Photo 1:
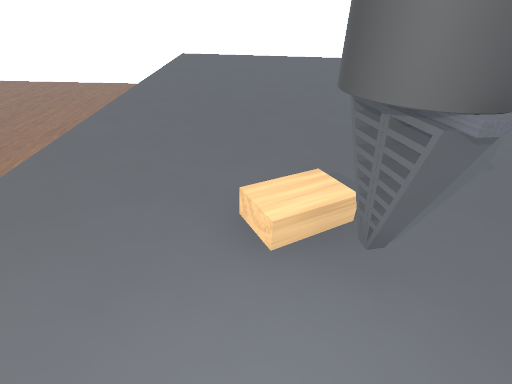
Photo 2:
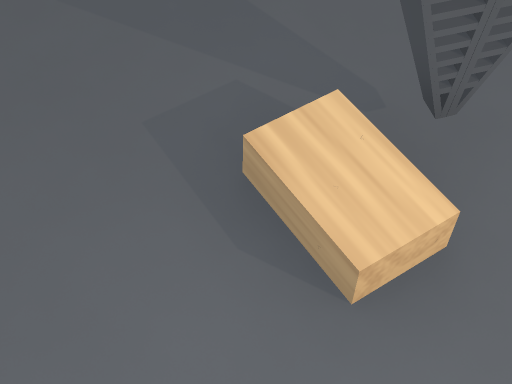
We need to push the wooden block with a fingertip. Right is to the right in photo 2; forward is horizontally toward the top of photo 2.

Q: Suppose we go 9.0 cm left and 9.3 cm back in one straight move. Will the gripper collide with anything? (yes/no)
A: yes
